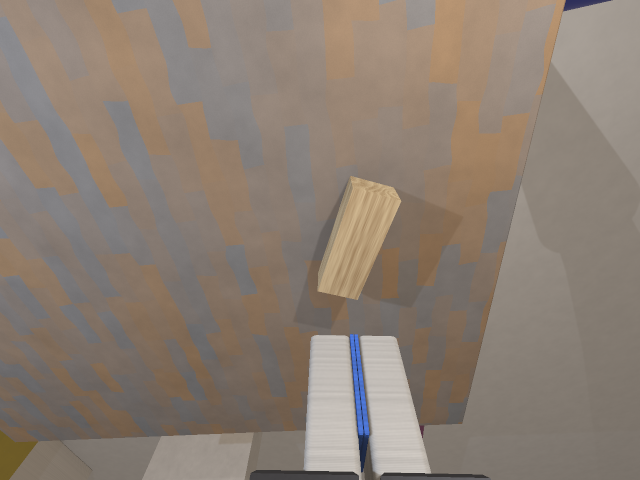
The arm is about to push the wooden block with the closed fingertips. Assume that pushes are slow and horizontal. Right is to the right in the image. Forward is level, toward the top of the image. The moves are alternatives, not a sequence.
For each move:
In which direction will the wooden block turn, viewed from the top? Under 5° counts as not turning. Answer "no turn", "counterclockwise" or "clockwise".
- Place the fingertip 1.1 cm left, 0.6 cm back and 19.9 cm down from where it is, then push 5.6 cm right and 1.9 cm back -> clockwise
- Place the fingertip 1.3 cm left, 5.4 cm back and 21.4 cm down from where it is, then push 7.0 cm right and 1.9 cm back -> clockwise
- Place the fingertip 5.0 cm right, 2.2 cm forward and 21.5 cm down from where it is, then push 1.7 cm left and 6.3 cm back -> no turn
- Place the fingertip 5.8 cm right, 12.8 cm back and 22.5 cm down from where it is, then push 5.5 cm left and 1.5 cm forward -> clockwise
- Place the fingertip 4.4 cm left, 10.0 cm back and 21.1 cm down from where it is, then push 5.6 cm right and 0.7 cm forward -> counterclockwise
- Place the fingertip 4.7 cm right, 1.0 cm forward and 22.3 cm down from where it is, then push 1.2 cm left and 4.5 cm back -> no turn
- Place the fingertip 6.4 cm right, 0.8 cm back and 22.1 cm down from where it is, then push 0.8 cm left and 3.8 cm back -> clockwise
